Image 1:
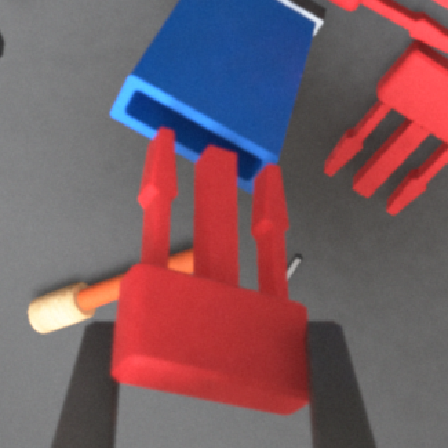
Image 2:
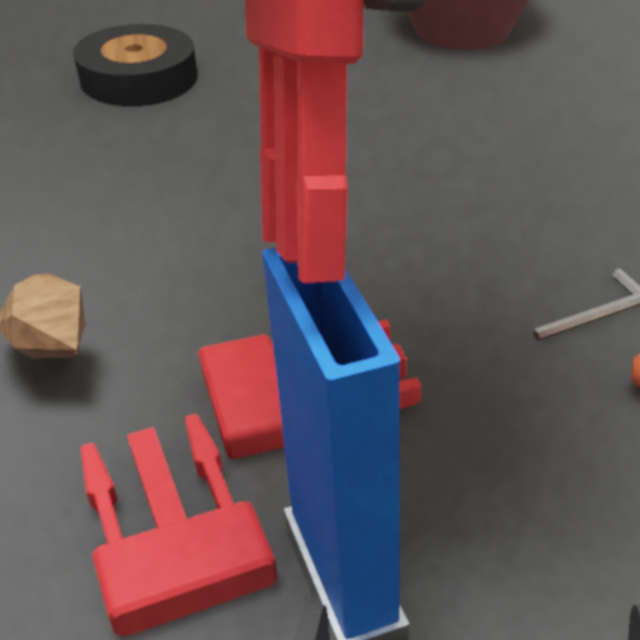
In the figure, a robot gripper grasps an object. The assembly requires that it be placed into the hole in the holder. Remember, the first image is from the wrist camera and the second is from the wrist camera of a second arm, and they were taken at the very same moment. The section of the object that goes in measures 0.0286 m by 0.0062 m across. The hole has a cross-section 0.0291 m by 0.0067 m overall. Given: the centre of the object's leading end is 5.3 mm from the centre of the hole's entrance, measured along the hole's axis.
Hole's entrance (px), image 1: (193, 136)
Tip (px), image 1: (215, 156)
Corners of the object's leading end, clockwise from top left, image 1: (160, 126), (281, 167), (265, 184), (147, 146)
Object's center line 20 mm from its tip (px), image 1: (215, 244)
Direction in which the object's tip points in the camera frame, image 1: [0.00, -0.79, 0.62]
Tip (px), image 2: (300, 257)
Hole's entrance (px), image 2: (326, 302)
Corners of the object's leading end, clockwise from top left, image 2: (261, 238), (299, 236), (345, 280), (302, 282)
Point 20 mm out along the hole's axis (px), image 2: (319, 189)
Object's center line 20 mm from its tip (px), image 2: (300, 122)
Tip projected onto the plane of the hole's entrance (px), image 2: (303, 285)
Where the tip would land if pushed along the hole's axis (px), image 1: (221, 142)

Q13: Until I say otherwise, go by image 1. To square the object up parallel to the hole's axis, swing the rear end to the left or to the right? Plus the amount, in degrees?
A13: 17° left

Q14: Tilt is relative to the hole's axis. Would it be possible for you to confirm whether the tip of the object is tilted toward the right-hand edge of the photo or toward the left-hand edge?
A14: It is tilted toward the left-hand edge.

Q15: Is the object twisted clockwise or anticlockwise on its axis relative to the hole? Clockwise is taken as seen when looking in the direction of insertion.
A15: Clockwise

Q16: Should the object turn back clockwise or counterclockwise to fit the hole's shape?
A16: counterclockwise

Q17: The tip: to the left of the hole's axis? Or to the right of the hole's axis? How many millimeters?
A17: 5.5 mm right

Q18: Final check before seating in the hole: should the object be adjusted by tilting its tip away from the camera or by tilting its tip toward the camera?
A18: It should be adjusted by tilting its tip 12° away from the camera.

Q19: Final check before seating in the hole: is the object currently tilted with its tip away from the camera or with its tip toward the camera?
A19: It is tilted with its tip 12° toward the camera.

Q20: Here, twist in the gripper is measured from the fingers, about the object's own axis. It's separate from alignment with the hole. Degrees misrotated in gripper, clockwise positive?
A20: +27°

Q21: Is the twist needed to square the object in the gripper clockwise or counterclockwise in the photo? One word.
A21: counterclockwise

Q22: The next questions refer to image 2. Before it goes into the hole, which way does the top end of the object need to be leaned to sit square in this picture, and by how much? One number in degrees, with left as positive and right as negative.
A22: 4°

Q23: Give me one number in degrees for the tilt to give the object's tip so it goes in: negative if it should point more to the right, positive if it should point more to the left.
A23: -4°
